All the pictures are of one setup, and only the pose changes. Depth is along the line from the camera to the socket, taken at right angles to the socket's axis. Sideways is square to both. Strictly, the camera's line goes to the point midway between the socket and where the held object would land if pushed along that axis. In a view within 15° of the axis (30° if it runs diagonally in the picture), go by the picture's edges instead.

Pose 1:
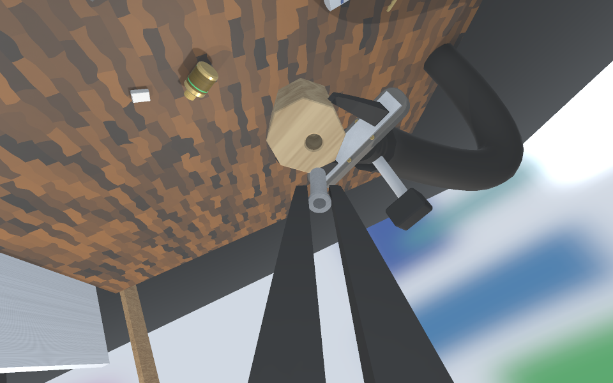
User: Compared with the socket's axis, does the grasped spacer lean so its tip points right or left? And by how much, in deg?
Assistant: right, 2.9°
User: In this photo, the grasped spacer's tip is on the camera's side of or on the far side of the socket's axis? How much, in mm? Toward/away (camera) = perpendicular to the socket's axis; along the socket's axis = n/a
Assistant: far side, 4.4 mm
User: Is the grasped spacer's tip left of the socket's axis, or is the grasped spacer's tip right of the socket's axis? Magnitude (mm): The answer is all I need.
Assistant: left, 0.8 mm
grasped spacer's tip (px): [317, 174]
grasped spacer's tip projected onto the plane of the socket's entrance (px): [313, 148]

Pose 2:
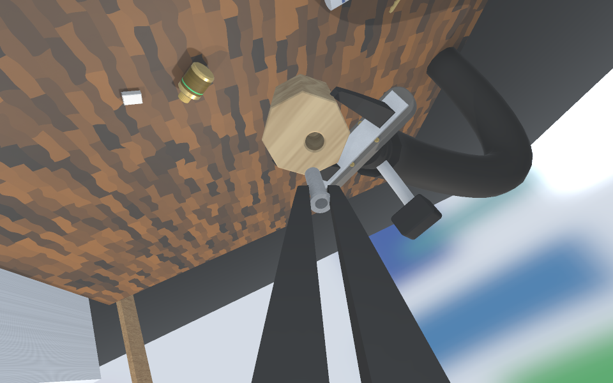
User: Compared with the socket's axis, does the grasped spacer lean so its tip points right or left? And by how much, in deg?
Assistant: left, 4.8°
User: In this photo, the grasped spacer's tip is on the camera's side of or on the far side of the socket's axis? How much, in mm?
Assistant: far side, 12.7 mm
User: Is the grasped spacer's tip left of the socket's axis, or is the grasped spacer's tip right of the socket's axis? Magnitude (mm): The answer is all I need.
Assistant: left, 4.5 mm
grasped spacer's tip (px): [312, 174]
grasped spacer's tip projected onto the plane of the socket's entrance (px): [310, 161]

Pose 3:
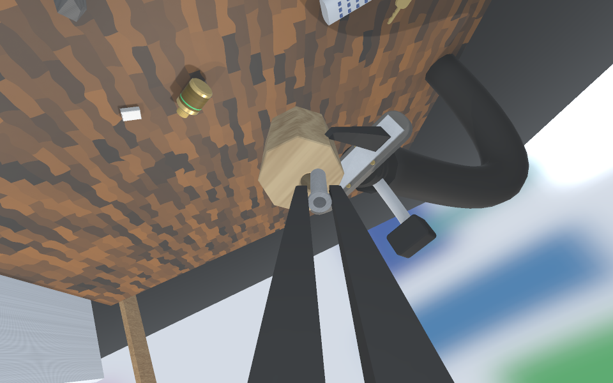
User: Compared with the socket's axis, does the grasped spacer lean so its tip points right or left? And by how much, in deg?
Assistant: right, 2.5°
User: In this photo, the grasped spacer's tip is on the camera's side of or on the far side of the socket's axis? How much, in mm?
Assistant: camera's side, 9.6 mm
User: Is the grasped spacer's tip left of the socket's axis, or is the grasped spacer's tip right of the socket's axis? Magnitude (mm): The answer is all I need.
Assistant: right, 5.4 mm
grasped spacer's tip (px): [317, 175]
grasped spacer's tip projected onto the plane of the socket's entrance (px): [316, 167]

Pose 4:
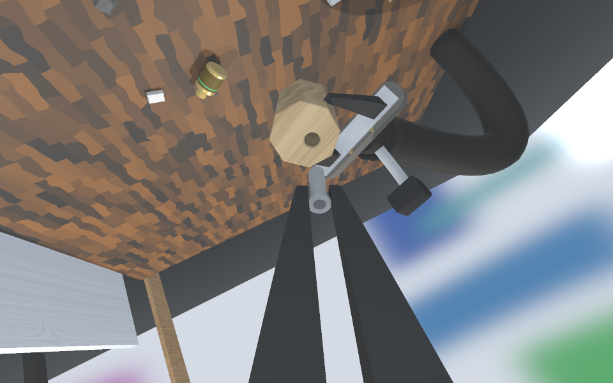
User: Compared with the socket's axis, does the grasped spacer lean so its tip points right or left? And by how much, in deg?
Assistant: left, 0.5°
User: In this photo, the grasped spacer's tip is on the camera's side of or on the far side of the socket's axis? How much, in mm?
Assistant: camera's side, 5.9 mm
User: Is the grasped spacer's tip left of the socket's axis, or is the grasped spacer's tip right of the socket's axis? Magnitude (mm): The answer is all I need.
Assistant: right, 1.1 mm
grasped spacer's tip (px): [316, 172]
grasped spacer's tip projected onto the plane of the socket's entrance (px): [313, 132]

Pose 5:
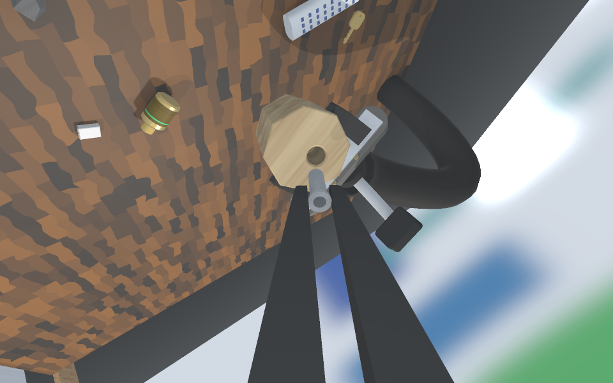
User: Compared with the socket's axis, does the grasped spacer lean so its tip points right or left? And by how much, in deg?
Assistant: right, 9.9°
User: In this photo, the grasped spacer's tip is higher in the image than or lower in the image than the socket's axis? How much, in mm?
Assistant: lower, 8.5 mm
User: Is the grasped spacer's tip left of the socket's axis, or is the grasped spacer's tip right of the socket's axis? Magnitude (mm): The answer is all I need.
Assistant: left, 3.2 mm
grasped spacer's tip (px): [315, 175]
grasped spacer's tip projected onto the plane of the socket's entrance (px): [311, 169]

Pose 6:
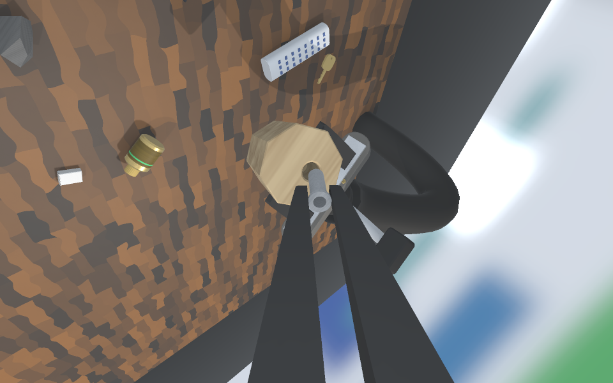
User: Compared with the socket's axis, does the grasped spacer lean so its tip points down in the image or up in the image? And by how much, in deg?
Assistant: up, 21.4°
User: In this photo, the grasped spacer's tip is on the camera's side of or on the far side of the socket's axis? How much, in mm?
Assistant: camera's side, 1.3 mm
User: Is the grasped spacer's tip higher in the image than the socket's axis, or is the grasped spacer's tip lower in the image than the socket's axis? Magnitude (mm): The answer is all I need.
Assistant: lower, 0.9 mm
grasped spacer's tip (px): [315, 175]
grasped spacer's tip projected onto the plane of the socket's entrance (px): [309, 172]

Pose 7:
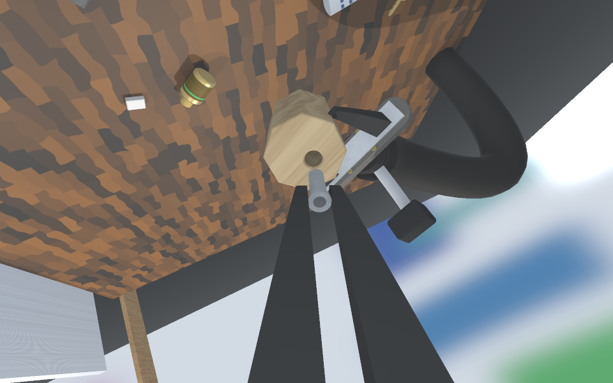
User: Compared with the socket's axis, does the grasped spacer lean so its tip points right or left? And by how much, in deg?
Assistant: 0.0°
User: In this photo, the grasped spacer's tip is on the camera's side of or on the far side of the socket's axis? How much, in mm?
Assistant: 0.0 mm
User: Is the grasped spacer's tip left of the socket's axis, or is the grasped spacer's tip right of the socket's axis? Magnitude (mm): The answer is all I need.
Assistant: 0.0 mm
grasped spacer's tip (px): [315, 175]
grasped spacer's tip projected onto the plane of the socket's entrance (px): [313, 159]

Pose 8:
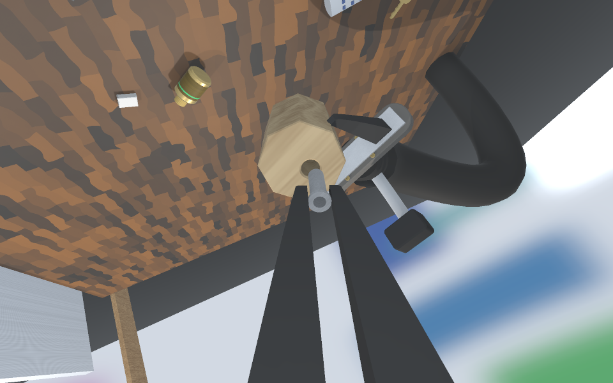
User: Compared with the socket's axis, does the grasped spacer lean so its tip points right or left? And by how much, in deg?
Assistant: 0.0°
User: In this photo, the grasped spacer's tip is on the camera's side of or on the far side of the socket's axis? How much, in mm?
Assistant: camera's side, 0.7 mm
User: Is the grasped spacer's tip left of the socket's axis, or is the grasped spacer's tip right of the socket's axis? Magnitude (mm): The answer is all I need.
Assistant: right, 2.7 mm
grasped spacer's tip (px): [315, 175]
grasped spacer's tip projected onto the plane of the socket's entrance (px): [314, 167]
